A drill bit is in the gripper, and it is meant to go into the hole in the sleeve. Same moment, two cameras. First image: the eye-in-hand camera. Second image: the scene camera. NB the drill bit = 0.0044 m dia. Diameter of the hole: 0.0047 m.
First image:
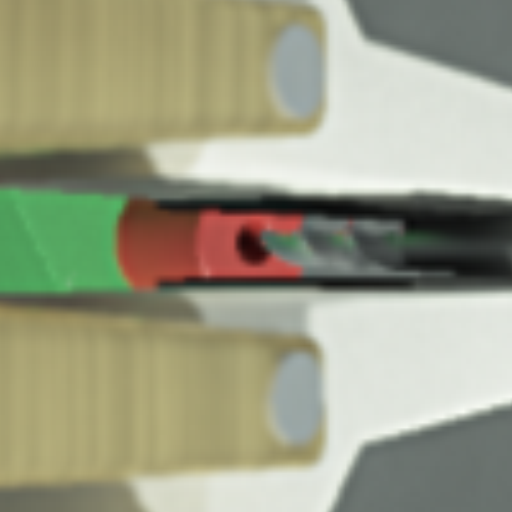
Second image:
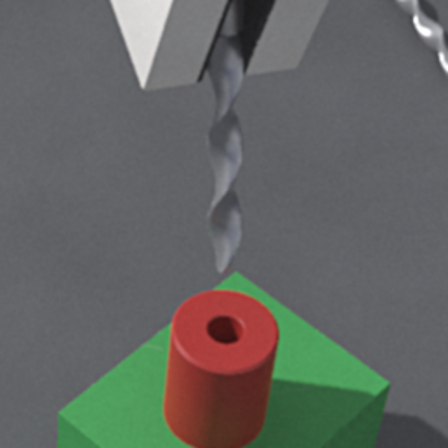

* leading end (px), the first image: [279, 242]
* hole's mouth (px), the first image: [255, 242]
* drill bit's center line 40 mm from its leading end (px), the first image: [471, 246]
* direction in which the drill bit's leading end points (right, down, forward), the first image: [-0.48, -0.02, 0.88]
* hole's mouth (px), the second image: [225, 329]
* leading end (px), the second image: [224, 262]
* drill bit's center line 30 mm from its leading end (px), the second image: [224, 46]
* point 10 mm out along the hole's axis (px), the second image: [232, 277]
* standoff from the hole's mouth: 9.0 mm
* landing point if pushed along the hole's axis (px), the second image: [217, 308]
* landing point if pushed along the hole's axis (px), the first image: [228, 241]
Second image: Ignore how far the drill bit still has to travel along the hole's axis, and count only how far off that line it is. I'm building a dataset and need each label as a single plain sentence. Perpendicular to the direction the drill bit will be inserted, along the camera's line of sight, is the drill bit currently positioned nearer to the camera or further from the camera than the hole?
It is positioned further from the camera.
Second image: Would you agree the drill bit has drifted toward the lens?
No
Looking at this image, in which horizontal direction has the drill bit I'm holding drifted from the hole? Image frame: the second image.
To the left.
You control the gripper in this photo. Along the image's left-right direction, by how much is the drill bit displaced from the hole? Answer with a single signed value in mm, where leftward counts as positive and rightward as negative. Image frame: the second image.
+1.3 mm
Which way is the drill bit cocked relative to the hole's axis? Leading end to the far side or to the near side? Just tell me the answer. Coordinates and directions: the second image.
near side
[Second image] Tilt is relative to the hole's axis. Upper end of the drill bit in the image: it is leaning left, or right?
left
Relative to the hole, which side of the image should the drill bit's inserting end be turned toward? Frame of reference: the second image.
Left
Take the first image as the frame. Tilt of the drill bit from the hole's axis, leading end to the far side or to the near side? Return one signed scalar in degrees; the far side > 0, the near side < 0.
15
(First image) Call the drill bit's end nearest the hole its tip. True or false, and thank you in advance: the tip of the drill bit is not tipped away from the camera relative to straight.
False
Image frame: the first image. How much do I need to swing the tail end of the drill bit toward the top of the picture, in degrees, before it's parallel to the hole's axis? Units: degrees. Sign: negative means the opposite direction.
0
